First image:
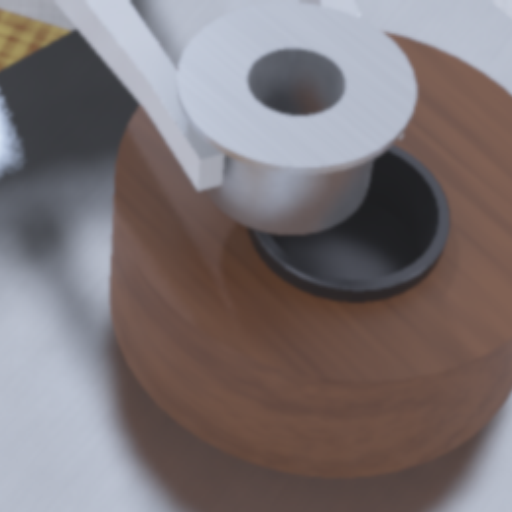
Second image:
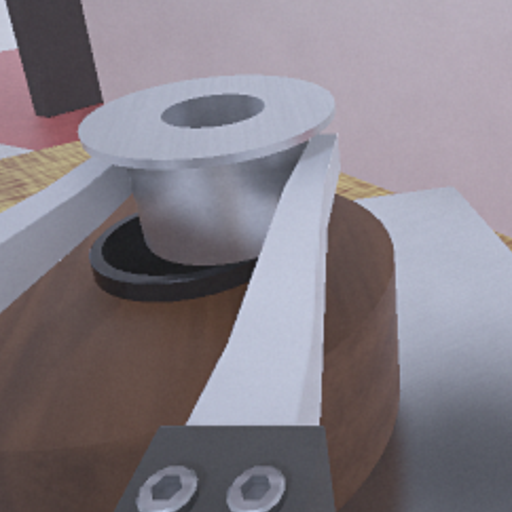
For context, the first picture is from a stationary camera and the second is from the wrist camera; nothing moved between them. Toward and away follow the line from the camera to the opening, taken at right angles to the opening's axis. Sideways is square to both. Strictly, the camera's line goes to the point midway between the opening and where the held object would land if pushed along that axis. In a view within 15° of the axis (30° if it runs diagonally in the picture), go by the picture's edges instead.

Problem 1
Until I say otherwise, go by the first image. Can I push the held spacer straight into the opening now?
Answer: Not yet. Swing the held spacer's top 2° right and 3° to the near side, pivoting on its lower end. Move the held spacer 16.4 mm right. Then guide it straight in.
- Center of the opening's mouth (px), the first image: (349, 207)
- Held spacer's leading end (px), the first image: (285, 172)
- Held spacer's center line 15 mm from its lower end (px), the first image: (291, 125)
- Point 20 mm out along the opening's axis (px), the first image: (362, 150)
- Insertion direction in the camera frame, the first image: [-0.04, 0.52, 0.85]
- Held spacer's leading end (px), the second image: (233, 218)
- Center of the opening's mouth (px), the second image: (194, 231)
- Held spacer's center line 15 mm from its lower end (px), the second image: (223, 162)
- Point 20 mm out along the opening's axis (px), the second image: (182, 159)
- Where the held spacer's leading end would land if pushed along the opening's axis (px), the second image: (238, 247)
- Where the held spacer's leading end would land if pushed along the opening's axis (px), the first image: (281, 195)
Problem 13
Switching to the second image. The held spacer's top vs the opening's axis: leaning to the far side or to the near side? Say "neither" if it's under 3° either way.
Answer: Near side
